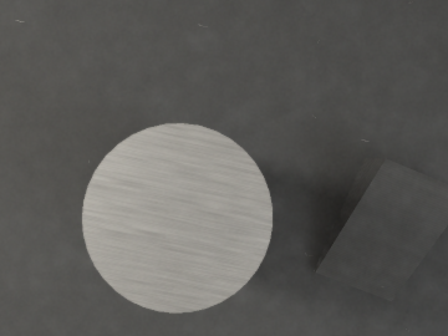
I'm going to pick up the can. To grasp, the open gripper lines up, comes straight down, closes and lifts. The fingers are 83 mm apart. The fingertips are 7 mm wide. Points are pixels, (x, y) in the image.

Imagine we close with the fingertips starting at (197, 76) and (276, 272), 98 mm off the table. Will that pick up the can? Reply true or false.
false
